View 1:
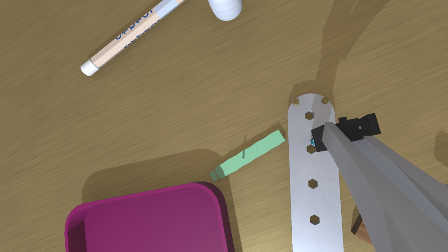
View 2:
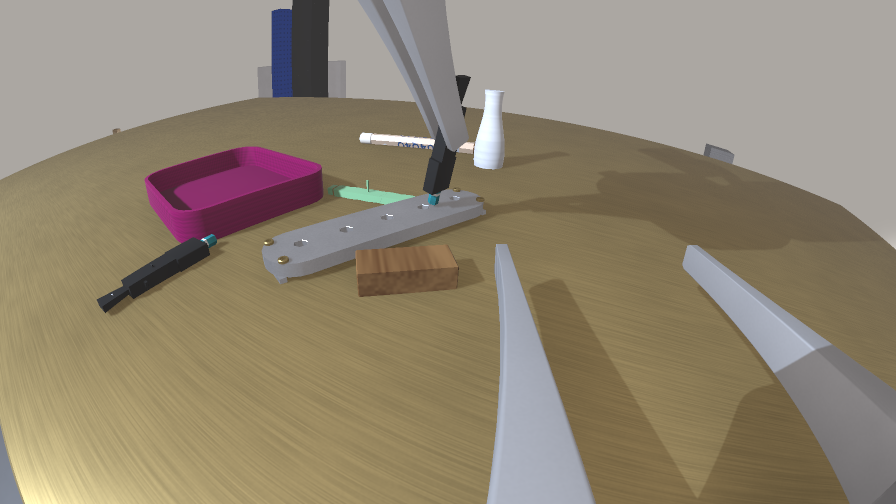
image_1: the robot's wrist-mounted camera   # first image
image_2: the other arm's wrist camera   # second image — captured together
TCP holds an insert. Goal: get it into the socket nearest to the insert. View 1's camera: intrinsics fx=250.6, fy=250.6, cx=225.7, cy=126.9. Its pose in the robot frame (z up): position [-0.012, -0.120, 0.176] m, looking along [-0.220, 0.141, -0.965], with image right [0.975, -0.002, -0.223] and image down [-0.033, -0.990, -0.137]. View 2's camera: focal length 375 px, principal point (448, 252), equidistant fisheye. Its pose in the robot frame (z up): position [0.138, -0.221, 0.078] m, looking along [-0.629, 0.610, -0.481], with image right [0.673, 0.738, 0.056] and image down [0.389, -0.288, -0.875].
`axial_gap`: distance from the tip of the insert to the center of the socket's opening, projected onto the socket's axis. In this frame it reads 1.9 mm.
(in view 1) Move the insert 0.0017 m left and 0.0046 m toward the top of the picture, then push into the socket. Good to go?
No. That move goes the wrong way. Swing the insert's tail end 13 degrees left, pivoting on its leading end. Roll it 12 degrees clockwise, as seen from its tail end. Move the insert 0.0017 m left and 0.0046 m toward the bottom of the picture. Then slide it straight in.
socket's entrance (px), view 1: (311, 148)
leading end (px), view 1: (314, 141)
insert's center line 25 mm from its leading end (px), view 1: (330, 136)
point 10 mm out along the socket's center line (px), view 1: (313, 148)
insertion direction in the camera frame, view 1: [0.22, 0.14, 0.97]
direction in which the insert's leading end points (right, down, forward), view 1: [0.00, 0.15, 0.99]
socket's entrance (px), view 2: (423, 207)
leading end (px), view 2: (432, 202)
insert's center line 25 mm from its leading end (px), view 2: (443, 157)
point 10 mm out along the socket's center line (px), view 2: (423, 188)
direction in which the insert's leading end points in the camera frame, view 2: [-0.21, 0.77, 0.60]
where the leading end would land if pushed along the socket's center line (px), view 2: (432, 206)
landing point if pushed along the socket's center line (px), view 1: (313, 141)
